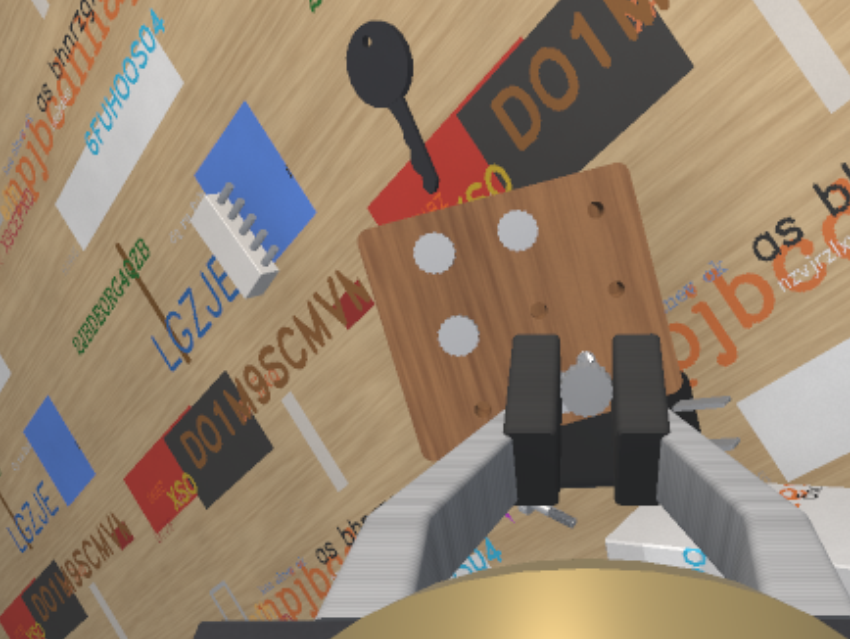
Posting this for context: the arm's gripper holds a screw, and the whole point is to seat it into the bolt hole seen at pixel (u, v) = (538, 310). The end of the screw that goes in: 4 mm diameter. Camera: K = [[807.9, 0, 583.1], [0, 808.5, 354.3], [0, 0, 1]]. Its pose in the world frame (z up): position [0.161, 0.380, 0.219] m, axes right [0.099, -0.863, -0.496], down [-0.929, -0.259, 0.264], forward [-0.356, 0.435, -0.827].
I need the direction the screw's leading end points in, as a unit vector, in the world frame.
[-0.10, 0.49, -0.87]

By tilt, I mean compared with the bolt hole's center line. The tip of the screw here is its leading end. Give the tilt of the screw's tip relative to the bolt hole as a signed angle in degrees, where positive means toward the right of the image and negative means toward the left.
+6°

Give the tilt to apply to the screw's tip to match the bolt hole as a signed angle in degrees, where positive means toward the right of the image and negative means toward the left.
-6°

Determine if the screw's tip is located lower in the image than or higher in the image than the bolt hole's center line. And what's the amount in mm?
7.4 mm lower

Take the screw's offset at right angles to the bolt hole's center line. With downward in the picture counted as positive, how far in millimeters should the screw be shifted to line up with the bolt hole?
-7.4 mm

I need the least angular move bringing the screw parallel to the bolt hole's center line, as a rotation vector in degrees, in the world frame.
[5, 8, 4]

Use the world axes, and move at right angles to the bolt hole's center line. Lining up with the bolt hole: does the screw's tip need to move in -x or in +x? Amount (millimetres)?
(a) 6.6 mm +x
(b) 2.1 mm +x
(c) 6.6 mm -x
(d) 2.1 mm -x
a

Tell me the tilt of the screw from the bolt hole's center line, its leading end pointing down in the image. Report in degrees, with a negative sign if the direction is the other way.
-8

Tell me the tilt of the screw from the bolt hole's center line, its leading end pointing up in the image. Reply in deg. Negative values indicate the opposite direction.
8
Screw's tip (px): (586, 360)
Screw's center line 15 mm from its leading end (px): (586, 382)
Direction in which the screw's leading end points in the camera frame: [0.00, -0.27, 0.96]
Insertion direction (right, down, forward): [-0.10, -0.13, 0.99]
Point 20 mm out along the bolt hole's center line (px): (543, 317)

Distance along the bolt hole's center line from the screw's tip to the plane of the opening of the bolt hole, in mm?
Can't tell exactly from nearly end-on: probably 21 to 42 mm. A look from the side would help.
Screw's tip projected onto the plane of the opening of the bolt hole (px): (571, 340)
